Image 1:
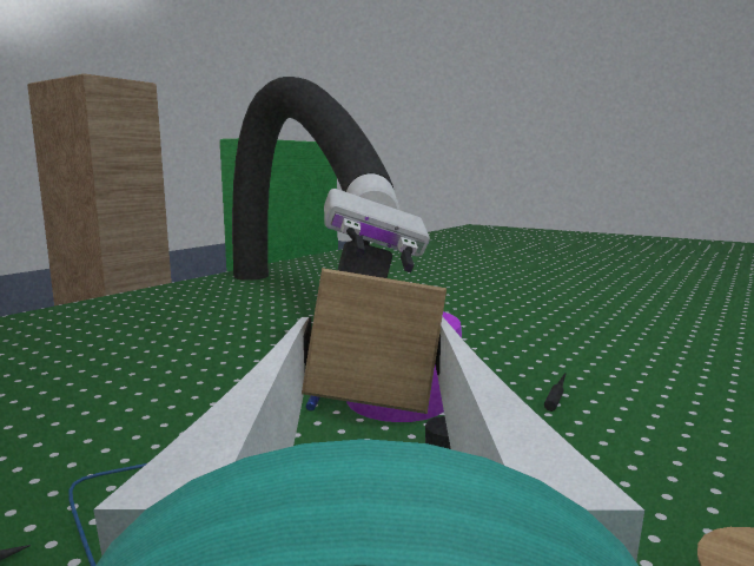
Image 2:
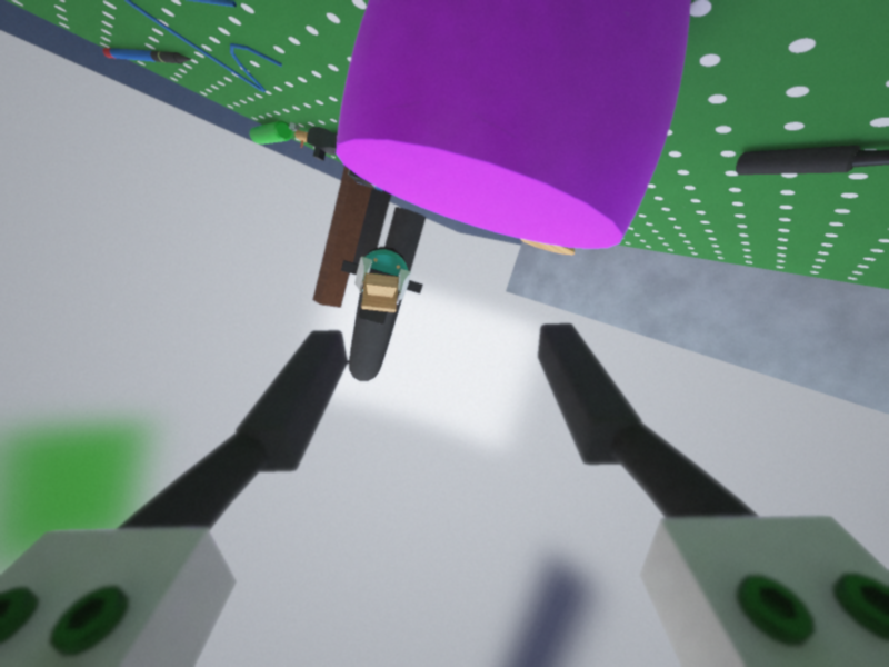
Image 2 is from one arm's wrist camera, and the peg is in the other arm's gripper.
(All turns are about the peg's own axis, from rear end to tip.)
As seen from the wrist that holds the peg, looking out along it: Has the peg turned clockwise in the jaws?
Yes
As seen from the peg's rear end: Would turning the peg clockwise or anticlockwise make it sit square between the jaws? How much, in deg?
Anticlockwise, 9 deg
